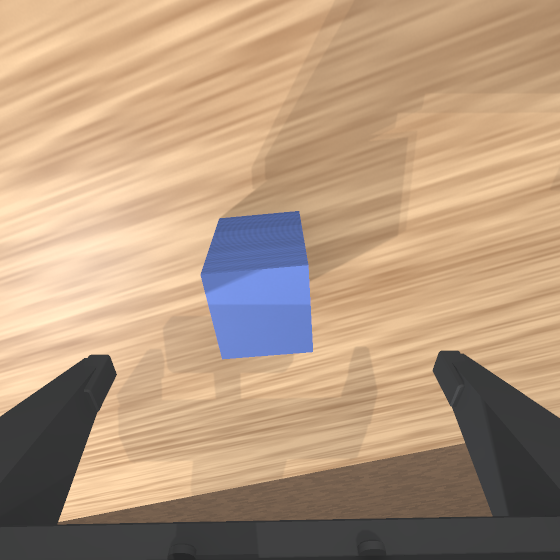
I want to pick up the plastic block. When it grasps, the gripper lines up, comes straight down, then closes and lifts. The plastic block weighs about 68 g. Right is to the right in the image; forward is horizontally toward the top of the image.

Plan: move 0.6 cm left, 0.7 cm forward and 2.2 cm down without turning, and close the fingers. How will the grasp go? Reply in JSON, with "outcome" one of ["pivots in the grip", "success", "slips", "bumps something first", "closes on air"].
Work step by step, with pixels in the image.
Open fingertips: [117, 309] and [402, 306]
Their height above the table: 4.6 cm
Way in: clear.
The fingers overlap it by 0.3 cm from their tips.
Width at the pads: 3.7 cm
Once gripped, the pads press on it about 5° from head-on.
Weight: about 68 g
Center of mass: [262, 280], 0.2 cm horizontally from the middle of where it's gripped
The pads can hold that.
Answer: {"outcome": "success"}

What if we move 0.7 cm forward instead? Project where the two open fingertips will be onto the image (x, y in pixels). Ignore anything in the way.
[108, 348] and [440, 344]

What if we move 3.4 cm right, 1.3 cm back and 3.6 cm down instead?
[229, 323] and [471, 321]

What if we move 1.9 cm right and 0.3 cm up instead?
[167, 371] and [495, 367]

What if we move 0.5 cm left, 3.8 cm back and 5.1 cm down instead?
[162, 342] and [369, 340]

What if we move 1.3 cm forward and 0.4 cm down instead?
[109, 328] and [440, 324]

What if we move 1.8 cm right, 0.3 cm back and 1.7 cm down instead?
[181, 336] and [463, 332]
